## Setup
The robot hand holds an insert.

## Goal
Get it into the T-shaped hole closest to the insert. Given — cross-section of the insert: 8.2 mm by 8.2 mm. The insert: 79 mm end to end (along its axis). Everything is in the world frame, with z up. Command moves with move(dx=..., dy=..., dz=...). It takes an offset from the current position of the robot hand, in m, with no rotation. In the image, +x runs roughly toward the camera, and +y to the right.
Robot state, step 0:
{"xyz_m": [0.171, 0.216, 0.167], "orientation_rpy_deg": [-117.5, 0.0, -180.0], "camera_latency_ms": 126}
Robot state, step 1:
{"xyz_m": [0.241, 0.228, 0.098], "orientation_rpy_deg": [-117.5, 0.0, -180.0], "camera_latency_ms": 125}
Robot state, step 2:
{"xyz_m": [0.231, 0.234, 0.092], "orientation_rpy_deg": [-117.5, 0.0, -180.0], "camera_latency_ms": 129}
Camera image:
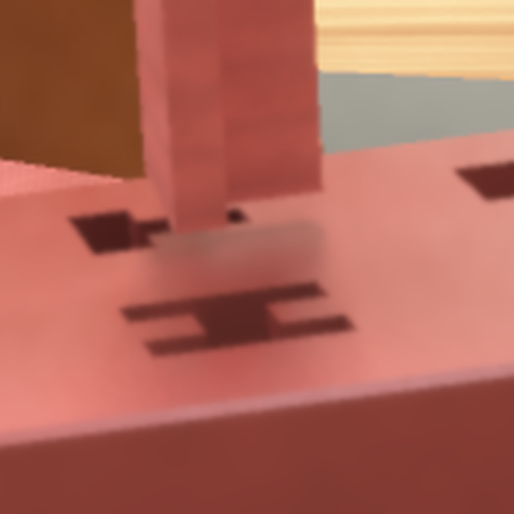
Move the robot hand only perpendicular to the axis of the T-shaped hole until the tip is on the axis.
move(dx=-0.003, dy=-0.004, dz=0.000)
